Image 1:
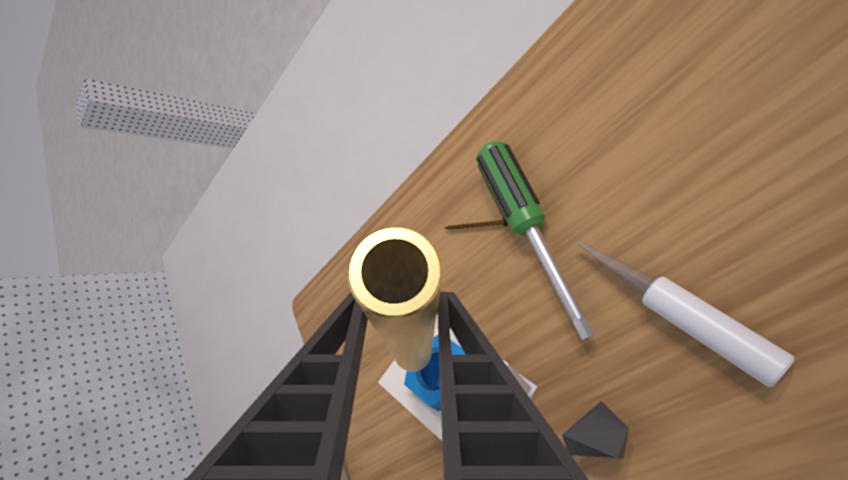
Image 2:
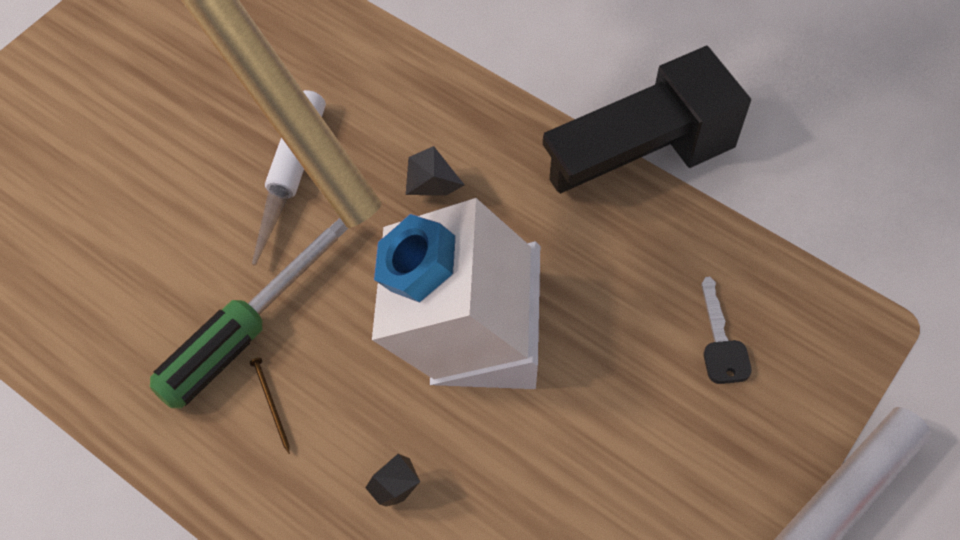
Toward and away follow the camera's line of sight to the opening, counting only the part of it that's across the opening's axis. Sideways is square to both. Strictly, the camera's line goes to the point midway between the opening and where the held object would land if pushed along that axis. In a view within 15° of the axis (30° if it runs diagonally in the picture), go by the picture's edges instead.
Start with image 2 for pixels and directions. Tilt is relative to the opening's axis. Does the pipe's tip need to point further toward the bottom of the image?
No

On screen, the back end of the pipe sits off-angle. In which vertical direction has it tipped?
Up

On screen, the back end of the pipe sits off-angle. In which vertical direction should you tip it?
Down

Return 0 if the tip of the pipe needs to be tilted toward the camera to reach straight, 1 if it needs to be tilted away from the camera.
1

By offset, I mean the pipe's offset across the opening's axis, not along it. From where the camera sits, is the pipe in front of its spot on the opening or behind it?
behind

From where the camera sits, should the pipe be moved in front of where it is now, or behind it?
in front

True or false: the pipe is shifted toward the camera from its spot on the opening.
False

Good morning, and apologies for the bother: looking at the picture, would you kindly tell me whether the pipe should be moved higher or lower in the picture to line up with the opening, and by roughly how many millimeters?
Lower, by 1.5 mm

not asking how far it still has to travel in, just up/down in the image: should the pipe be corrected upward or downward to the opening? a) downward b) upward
a

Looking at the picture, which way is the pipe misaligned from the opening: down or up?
Up
